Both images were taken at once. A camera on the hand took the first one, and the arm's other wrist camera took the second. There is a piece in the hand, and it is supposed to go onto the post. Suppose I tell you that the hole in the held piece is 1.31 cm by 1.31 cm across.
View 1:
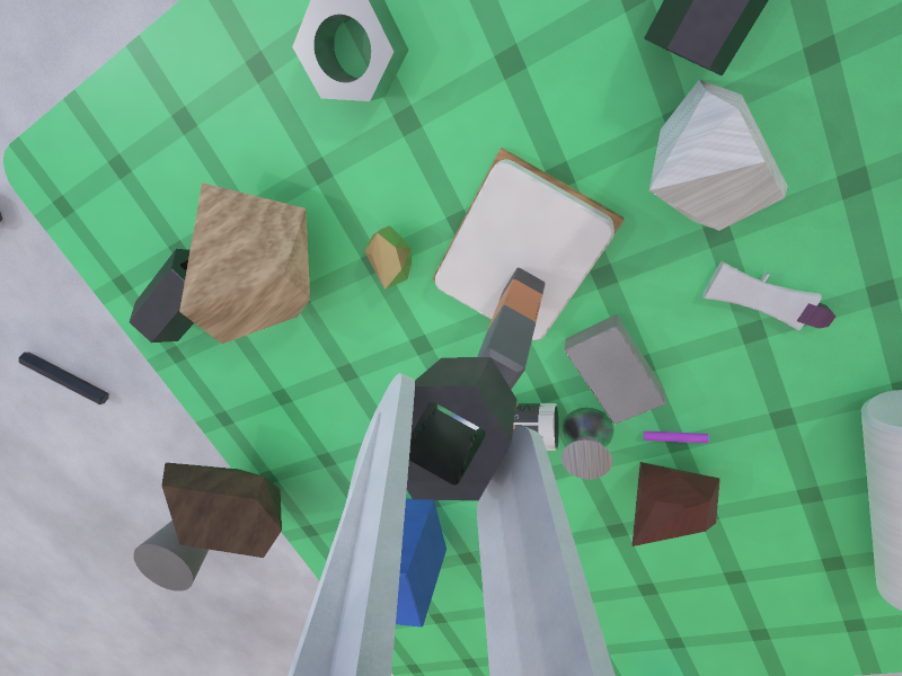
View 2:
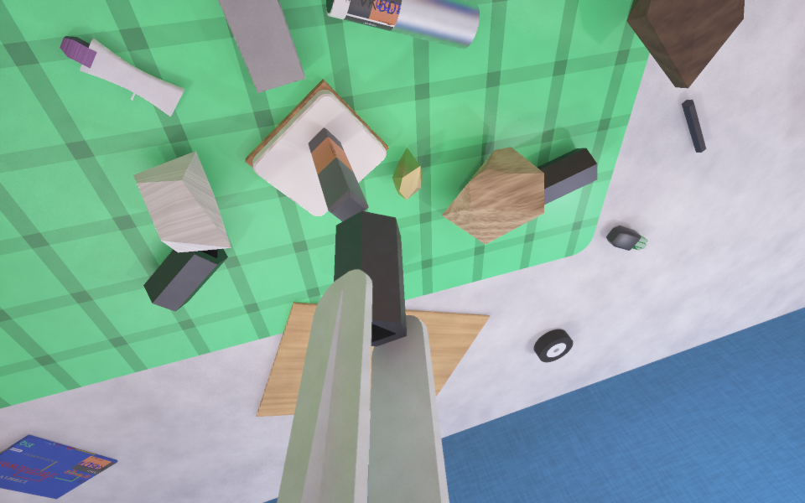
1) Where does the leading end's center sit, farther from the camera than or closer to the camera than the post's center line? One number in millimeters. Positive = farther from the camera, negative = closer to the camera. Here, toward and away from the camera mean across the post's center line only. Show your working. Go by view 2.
View 2: leading end at (369, 230), post at (349, 210)
View 1: leading end at (467, 399), post at (495, 376)
Let g be the gap along the axis, d the offset away from view 2's camera, and s the offset to the right in view 2
s ≈ 4.6 mm
In view 2 it looks 10.0 mm out along the axis: 0.57 g + 0.82 d - 0.02 s = 10.0
In view 1 it looks 8.4 mm out along the axis: 0.55 g - 0.53 d + 0.65 s = 8.4
Solving: g = 13.0 mm, d = 3.3 mm
So: 3.3
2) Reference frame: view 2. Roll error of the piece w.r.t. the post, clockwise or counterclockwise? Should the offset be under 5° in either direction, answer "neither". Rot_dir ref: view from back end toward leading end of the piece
neither
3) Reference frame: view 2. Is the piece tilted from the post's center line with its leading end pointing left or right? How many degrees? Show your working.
Leading end at (369, 230)
10 mm back along its center line: (369, 252)
If it were straight, that would be at (375, 245)
The difference has a component of 7.8 px left
At about 2.63 px/mm, that's 7.8 / 2.63 = 3.0 mm
Its back end leans asin(3.0 / 10) = 17° that way, so its leading end points right
So: 17° right
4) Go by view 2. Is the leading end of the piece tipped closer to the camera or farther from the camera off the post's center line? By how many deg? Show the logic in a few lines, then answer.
Leading end at (369, 230)
10 mm back along its center line: (369, 252)
If it were straight, that would be at (375, 245)
The difference has a component of 5.1 px farther from the camera
At about 1.99 px/mm, that's 5.1 / 1.99 = 2.6 mm
Its back end leans asin(2.6 / 10) = 15° that way, so its leading end points closer to the camera
So: 15° closer
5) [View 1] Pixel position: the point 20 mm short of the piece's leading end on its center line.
(458, 416)
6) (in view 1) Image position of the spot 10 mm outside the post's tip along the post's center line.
(489, 395)
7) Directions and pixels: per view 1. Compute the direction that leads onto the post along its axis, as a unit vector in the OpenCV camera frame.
[0.23, -0.47, 0.85]
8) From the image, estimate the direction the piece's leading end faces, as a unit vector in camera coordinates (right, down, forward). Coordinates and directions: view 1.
[0.14, -0.10, 0.98]
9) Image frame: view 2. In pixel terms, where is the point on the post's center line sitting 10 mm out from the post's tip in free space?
(354, 224)
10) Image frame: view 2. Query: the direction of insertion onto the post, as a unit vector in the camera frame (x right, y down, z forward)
[-0.29, -0.61, 0.74]
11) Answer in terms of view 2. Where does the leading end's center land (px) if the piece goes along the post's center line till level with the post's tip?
(362, 212)
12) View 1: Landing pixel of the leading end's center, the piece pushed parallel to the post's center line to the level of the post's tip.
(476, 374)
